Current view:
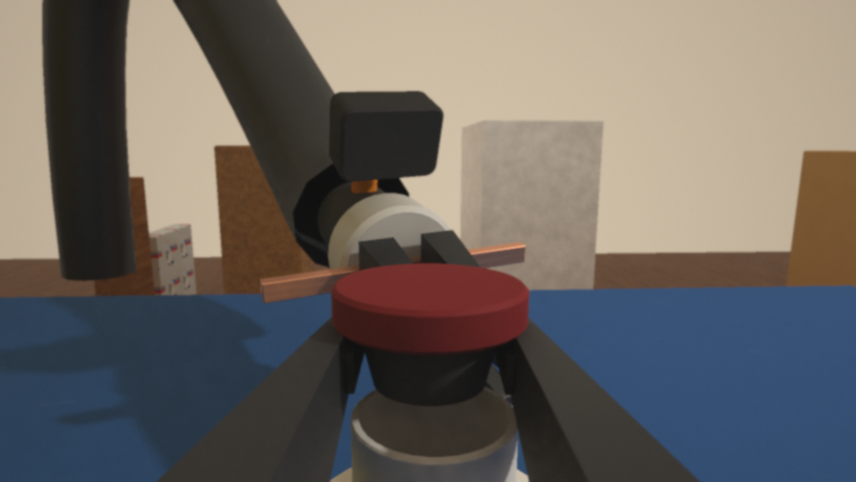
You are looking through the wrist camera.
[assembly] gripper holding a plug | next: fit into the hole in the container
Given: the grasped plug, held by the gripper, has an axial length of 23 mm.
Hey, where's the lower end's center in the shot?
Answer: [429, 379]
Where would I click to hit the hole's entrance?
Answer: [434, 412]
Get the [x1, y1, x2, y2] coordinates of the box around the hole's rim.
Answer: [358, 379, 509, 456]
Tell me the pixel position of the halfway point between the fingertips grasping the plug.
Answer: [429, 323]
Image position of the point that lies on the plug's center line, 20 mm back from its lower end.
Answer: [430, 296]
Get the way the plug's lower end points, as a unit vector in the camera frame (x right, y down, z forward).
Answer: [-0.01, 0.99, 0.16]
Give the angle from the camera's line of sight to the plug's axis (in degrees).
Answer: 66 deg
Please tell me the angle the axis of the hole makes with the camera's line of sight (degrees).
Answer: 61 deg
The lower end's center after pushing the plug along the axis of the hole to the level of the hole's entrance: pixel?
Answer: [429, 390]
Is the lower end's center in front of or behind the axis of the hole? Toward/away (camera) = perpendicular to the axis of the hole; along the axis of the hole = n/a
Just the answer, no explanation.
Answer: behind
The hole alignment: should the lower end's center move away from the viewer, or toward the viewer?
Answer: toward
